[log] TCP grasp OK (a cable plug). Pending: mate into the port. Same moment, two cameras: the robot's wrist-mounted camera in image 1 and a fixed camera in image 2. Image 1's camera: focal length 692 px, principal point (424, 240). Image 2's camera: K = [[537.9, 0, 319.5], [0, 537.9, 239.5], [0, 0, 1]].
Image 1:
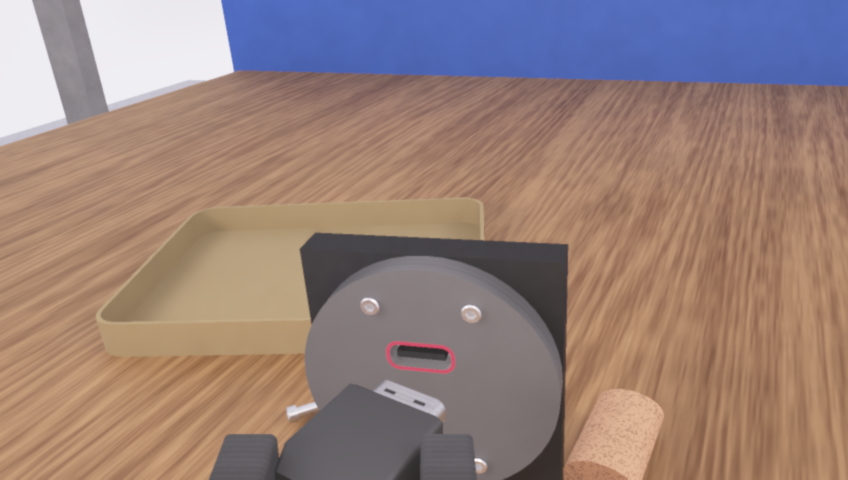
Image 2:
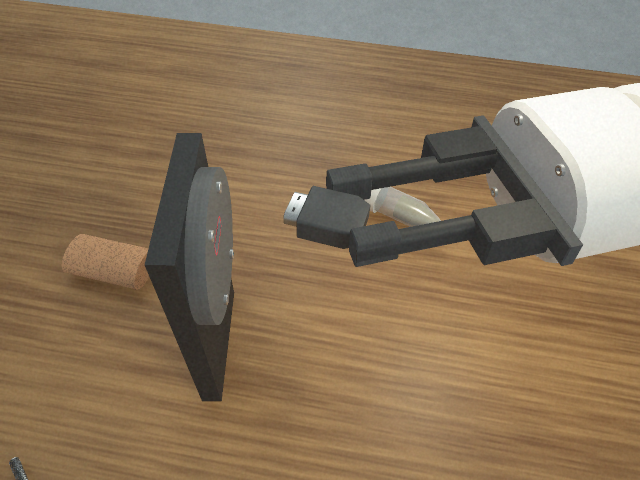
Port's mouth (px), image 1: (420, 357)
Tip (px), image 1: (412, 401)
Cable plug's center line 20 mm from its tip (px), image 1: (357, 459)
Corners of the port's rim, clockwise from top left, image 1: (388, 343), (450, 349), (451, 371), (391, 365)
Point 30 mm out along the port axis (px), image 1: (386, 432)
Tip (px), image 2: (289, 207)
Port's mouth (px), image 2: (217, 235)
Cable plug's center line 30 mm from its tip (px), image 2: (357, 223)
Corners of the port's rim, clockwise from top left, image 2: (219, 215), (221, 225), (216, 255), (214, 246)
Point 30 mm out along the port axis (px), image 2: (286, 236)
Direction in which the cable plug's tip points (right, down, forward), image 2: [-0.96, -0.23, 0.16]
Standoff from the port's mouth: 31 mm
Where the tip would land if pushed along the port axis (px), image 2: (216, 206)
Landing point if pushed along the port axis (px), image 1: (445, 324)
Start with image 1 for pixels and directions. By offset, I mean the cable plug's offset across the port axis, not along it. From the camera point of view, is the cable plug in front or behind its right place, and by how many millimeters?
In front, 13 mm
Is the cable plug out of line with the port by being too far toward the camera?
Yes
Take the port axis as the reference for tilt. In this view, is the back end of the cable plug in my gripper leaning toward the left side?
Yes
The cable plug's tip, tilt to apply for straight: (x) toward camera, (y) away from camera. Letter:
y
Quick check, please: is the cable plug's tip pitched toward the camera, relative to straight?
Yes
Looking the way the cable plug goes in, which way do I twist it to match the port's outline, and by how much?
Counterclockwise, 4°
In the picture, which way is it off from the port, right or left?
right
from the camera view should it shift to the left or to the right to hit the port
to the left
